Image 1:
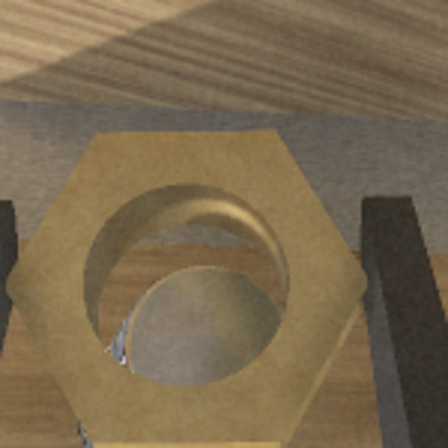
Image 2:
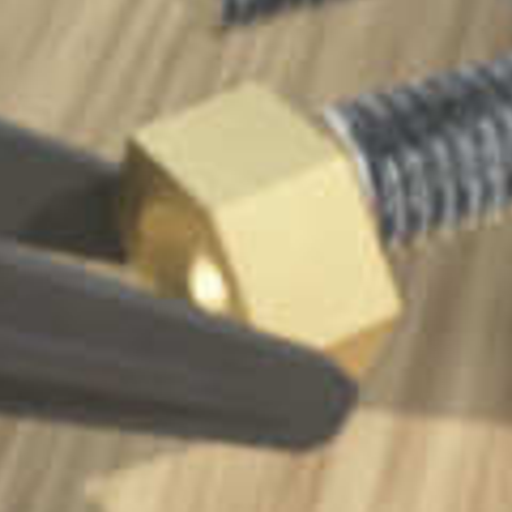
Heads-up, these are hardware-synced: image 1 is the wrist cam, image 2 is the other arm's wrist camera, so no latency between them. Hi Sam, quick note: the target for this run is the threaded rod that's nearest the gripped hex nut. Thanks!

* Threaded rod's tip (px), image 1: [210, 347]
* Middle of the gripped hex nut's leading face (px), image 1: [191, 315]
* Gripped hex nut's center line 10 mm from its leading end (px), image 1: [188, 297]
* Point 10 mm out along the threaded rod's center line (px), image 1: [225, 332]
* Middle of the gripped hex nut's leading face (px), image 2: [314, 227]
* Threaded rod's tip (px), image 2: [337, 186]
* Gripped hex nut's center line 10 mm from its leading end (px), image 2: [240, 261]
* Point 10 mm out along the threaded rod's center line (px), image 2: [257, 209]
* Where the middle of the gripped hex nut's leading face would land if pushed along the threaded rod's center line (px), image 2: [348, 217]
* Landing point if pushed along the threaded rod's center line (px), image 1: [186, 322]

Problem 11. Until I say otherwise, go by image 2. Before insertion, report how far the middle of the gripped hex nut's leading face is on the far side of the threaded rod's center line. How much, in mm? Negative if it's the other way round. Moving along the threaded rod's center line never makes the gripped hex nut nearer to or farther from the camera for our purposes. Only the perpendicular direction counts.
-0.4

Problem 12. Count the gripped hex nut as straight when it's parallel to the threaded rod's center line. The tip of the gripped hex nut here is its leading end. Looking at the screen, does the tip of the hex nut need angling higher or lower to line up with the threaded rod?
Lower

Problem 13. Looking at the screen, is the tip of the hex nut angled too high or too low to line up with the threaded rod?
Too high

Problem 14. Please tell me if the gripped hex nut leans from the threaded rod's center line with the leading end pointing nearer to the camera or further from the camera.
Further

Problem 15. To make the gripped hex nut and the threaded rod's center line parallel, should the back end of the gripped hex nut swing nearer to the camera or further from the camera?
Further

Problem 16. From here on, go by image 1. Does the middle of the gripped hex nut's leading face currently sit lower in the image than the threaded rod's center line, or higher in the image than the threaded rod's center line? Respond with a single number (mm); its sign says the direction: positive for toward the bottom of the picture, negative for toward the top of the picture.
-2.8

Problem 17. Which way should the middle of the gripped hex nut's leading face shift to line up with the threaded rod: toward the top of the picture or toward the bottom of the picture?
Down
